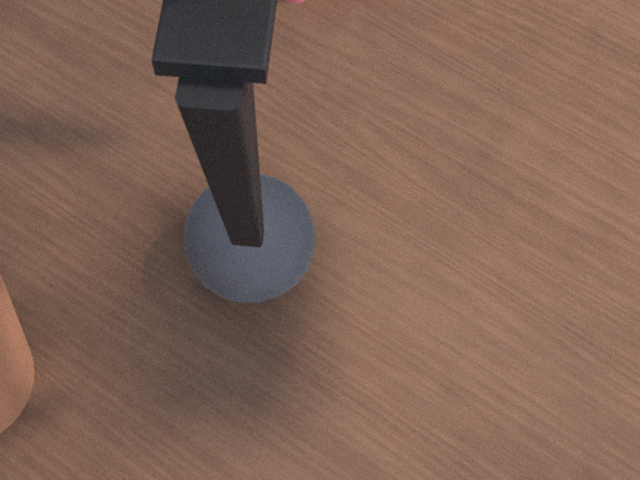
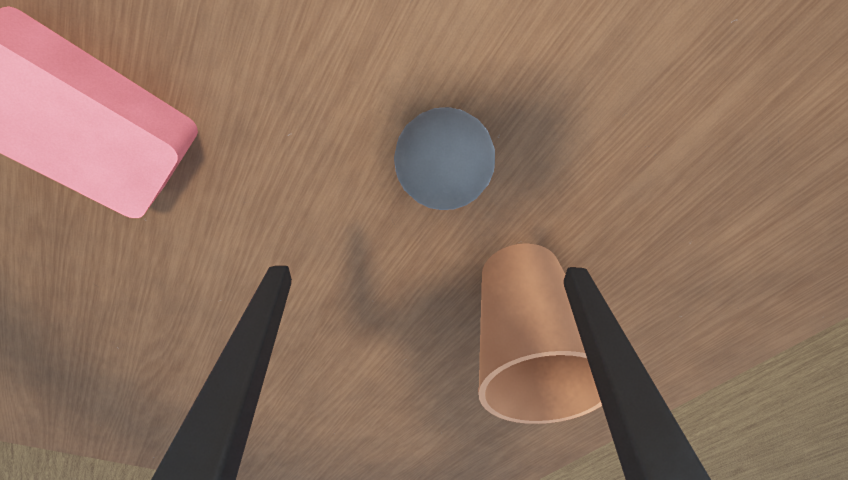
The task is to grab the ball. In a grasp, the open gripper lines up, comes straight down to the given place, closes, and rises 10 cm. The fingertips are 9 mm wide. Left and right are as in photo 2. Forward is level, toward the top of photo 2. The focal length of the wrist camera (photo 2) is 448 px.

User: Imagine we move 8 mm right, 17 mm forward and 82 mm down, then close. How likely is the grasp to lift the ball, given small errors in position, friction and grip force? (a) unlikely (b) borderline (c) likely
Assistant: a

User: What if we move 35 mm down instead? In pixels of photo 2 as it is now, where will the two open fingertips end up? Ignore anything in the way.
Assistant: [309, 208] and [543, 210]

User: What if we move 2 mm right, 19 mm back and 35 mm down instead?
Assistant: [321, 244] and [540, 245]

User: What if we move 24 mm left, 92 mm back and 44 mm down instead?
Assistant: [296, 333] and [465, 334]

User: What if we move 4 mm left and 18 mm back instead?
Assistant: [289, 307] and [544, 308]
